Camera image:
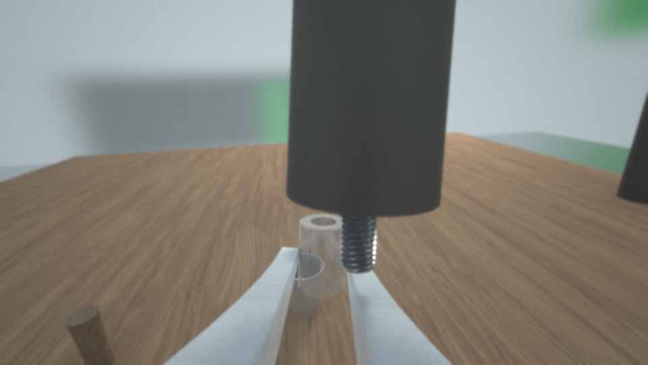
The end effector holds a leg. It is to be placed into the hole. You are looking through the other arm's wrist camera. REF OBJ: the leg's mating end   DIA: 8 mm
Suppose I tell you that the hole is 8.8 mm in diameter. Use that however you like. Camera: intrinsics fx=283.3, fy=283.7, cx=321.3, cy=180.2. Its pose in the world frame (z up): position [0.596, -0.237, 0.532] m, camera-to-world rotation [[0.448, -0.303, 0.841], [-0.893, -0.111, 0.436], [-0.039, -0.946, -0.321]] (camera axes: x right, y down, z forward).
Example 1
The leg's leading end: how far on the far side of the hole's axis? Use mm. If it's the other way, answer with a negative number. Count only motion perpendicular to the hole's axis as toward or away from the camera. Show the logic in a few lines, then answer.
Leading end at [356, 265], hole at [323, 221]
Gap along the axis ≈ 0.5 mm
Pushed straight in, it lands at [356, 268]
Its miss has a component of 43.3 px towards the camera
Scale that way ≈ 1.41 px/mm
Offset = 43.3 / 1.41 = 30.7 mm
=> -30.7
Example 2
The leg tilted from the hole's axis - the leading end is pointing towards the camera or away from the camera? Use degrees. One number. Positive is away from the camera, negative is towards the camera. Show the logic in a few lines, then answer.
If it were straight, the leg would be seen about 63° from end-on
It's seen about 63° from end-on
Its back end leans 63 - 63 = 0°
=> 0
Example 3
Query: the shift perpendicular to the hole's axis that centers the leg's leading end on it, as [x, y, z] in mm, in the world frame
[24.3, 20.6, -3.6]
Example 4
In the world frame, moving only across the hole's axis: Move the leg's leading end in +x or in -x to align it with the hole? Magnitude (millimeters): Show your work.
Move right ≈ -9.5 mm, along [0.38, -0.92, -0.06]
Move away from the camera ≈ 30.7 mm, along [0.91, 0.39, -0.13]
x: -9.5 × 0.38 + 30.7 × 0.91 = 24.3 mm
=> 24.3 mm +x
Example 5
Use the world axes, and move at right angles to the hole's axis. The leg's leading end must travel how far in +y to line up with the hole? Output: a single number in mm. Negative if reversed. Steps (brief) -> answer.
Move right ≈ -9.5 mm, along [0.38, -0.92, -0.06]
Move away from the camera ≈ 30.7 mm, along [0.91, 0.39, -0.13]
y: -9.5 × -0.92 + 30.7 × 0.39 = 20.7 mm
=> 20.7
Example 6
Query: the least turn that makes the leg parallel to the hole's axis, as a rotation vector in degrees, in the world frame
[0, 0, 0]
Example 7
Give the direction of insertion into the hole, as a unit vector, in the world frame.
[-0.15, 0.00, -0.99]
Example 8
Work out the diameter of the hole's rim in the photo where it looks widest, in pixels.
26
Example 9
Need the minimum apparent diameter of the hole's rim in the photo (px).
9
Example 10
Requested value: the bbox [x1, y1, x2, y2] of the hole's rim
[310, 217, 336, 225]
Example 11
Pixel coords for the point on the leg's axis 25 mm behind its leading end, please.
[362, 156]
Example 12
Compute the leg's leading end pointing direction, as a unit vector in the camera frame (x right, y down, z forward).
[-0.03, 0.98, 0.19]
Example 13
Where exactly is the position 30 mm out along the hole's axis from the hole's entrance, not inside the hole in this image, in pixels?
[326, 130]
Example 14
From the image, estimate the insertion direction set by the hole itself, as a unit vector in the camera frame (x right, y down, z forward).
[-0.03, 0.98, 0.19]
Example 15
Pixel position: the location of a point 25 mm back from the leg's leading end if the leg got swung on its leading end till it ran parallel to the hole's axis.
[362, 156]
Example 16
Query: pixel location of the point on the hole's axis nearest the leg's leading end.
[323, 219]
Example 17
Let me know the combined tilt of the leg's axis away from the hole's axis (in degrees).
0
